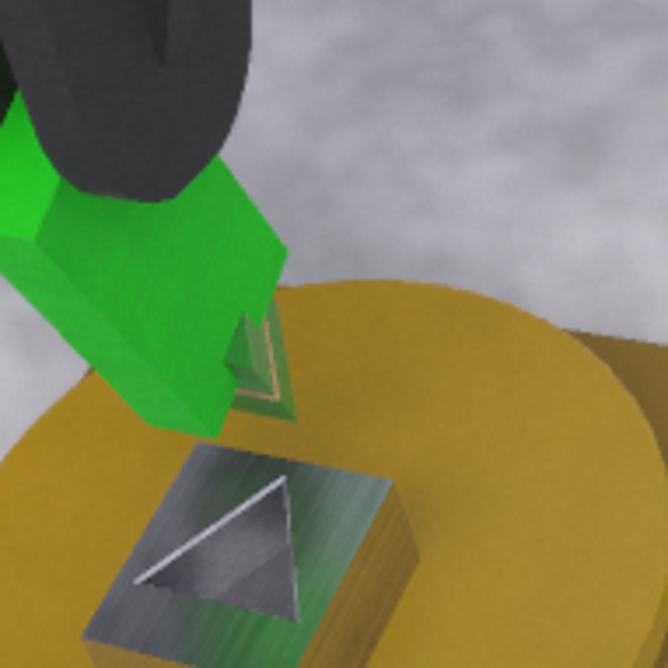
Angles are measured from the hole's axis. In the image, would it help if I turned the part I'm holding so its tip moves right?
No
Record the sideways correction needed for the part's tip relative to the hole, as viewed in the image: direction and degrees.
Left, 10.7°
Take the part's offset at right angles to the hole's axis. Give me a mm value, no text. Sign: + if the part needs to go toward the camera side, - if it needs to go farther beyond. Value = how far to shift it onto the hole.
11
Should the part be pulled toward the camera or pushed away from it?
pulled
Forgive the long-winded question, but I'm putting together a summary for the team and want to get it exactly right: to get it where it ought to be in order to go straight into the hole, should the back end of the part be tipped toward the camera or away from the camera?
Away
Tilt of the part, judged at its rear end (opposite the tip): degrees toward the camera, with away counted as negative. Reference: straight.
12.9°
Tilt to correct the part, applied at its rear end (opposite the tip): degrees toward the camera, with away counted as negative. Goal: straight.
-12.9°
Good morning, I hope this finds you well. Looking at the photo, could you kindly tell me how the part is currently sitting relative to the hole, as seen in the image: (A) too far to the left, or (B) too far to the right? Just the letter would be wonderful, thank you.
B
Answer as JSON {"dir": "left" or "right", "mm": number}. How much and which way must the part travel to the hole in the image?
{"dir": "left", "mm": 6}
